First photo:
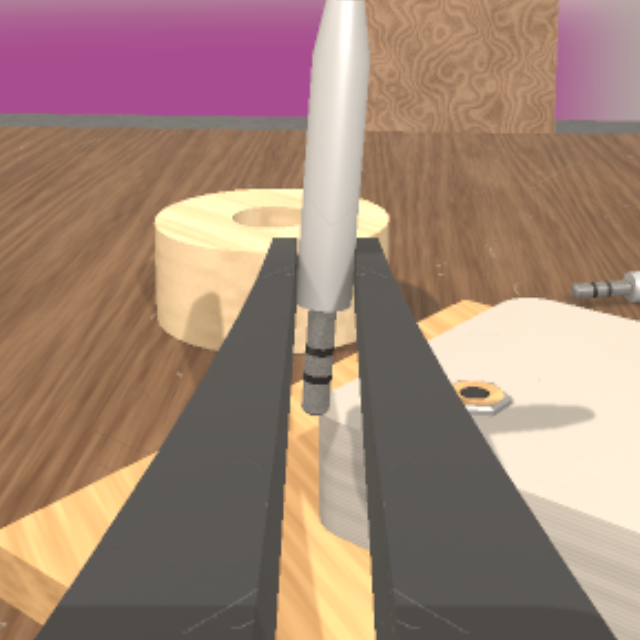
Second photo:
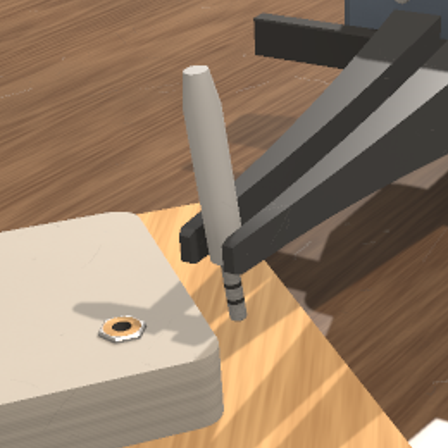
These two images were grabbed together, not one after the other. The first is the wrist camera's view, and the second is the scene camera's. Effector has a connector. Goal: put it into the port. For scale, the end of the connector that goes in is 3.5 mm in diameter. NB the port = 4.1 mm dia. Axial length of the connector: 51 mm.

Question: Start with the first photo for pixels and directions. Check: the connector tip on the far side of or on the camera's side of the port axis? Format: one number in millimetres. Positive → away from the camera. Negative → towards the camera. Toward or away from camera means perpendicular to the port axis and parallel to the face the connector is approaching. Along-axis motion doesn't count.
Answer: -11.8
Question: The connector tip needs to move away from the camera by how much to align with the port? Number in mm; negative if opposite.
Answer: 11.8
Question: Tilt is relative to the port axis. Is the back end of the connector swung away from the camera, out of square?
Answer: Yes
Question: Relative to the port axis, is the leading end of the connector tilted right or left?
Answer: Left
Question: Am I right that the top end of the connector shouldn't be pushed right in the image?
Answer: Yes
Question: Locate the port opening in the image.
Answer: (474, 393)
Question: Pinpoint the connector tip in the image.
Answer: (315, 412)
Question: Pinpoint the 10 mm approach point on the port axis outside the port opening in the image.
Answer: (476, 322)
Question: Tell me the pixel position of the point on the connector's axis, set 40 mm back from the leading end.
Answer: (338, 94)
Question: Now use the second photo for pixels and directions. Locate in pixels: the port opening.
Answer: (121, 326)
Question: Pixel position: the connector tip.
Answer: (238, 318)
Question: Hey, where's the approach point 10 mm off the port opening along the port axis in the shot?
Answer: (116, 282)
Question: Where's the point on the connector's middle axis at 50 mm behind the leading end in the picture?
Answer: (197, 77)
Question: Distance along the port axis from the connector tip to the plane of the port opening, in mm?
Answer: 2.2 mm
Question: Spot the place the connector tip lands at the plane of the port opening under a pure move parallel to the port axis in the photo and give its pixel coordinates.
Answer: (239, 327)
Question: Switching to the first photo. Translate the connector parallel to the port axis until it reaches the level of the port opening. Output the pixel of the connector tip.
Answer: (315, 428)
